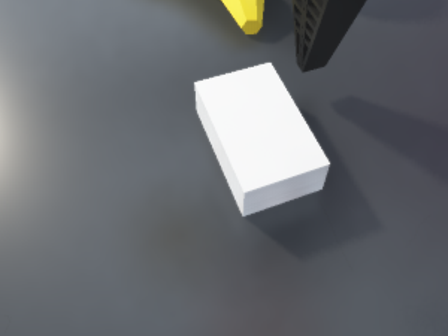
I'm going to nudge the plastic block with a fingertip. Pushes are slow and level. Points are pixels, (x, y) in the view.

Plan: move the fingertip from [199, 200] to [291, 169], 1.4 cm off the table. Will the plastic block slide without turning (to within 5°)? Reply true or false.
false
